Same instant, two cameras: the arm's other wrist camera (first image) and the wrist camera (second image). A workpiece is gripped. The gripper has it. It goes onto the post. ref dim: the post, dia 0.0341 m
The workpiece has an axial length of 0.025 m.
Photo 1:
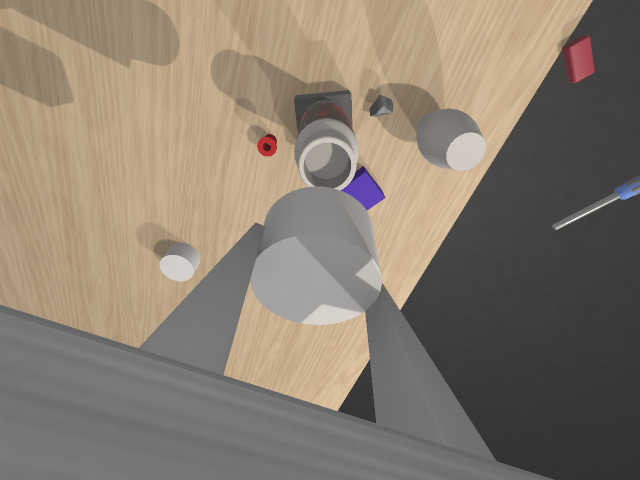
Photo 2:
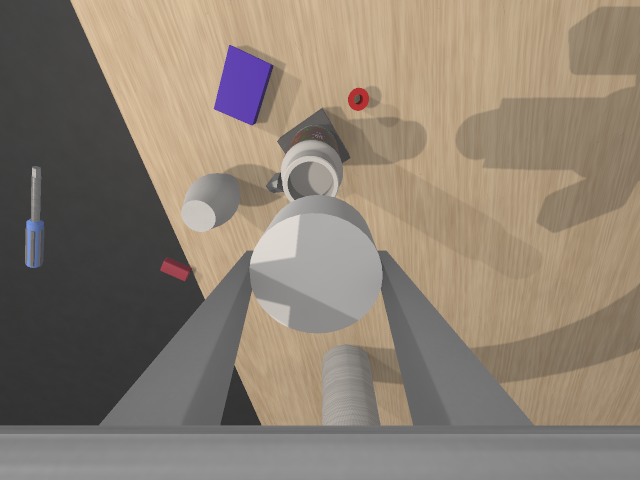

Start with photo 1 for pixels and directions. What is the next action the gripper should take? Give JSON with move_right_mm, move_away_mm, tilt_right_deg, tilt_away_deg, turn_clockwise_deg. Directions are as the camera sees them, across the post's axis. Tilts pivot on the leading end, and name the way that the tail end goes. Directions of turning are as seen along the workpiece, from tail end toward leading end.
{"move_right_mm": 4.9, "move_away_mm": 2.1, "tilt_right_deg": 2, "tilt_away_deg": -7, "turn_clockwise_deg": 0}
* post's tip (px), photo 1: [327, 166]
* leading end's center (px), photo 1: [318, 233]
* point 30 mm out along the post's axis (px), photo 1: [328, 186]
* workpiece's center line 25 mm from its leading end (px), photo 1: [315, 285]
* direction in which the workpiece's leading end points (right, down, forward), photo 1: [0.04, -0.64, 0.77]
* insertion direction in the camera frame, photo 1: [0.01, -0.54, 0.84]
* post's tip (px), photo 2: [310, 184]
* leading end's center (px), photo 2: [318, 247]
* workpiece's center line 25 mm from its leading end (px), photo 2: [315, 277]
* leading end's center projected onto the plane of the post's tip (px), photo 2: [319, 183]
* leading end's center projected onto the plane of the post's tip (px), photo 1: [318, 163]
